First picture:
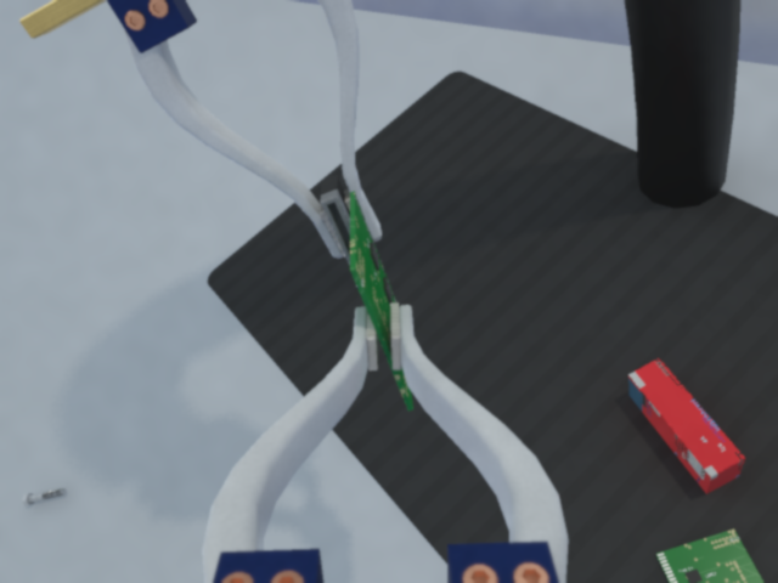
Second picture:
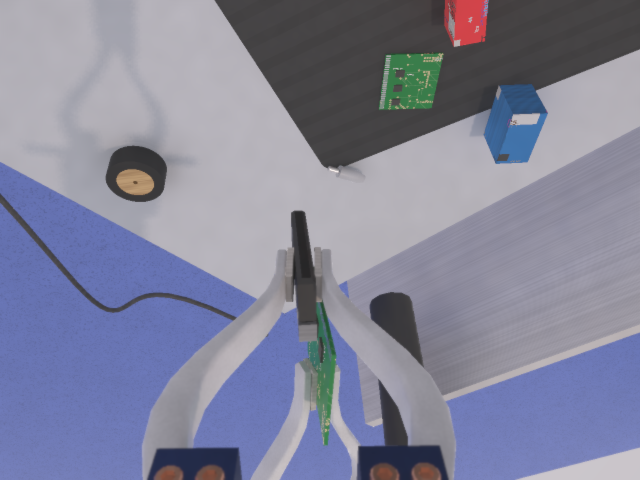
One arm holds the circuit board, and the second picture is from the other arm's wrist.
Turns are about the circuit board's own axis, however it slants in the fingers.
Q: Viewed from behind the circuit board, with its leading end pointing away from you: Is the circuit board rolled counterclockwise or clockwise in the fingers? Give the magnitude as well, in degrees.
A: Counterclockwise, 15°
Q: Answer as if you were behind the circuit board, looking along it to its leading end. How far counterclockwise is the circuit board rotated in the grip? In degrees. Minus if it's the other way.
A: 15
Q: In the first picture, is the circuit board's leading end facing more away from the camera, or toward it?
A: Away
